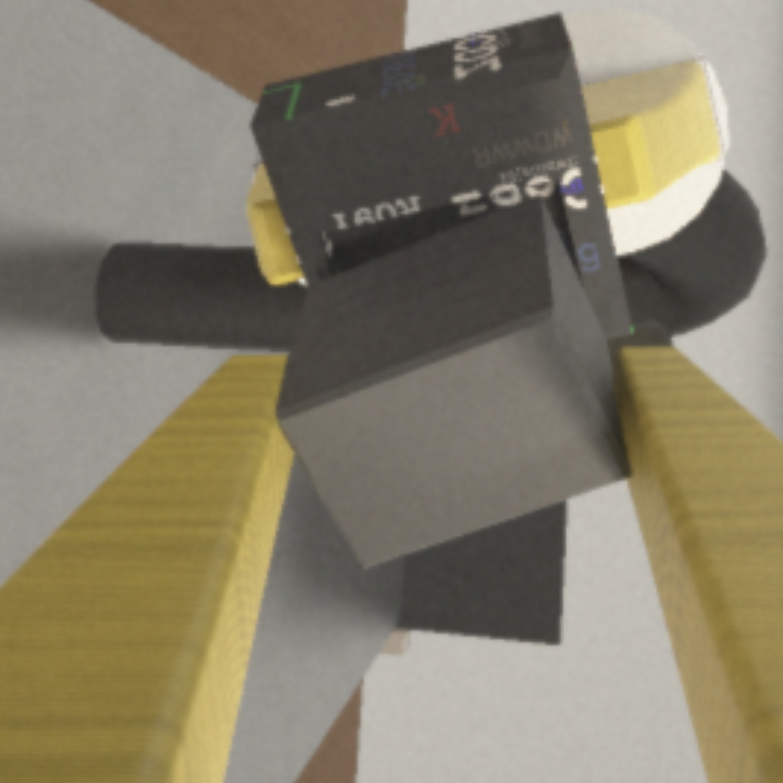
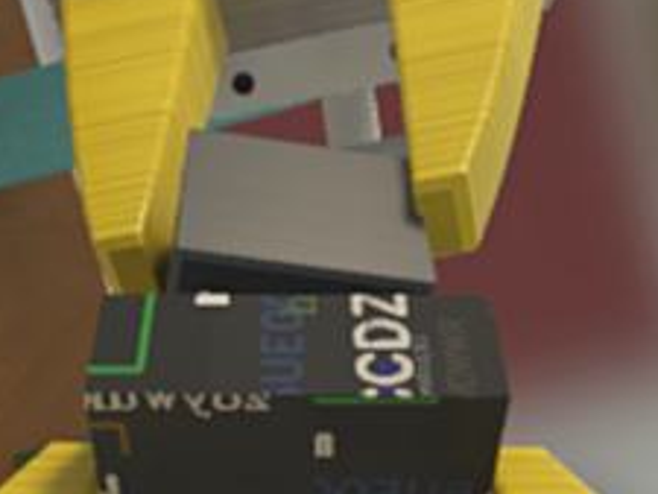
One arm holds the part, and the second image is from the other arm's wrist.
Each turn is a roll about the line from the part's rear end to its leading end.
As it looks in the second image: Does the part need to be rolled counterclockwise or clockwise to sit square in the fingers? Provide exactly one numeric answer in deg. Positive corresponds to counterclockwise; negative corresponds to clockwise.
23

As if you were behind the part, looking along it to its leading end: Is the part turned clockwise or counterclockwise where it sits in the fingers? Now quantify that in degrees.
Counterclockwise, 23 degrees

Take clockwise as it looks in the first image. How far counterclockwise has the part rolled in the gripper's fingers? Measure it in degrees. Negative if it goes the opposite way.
23
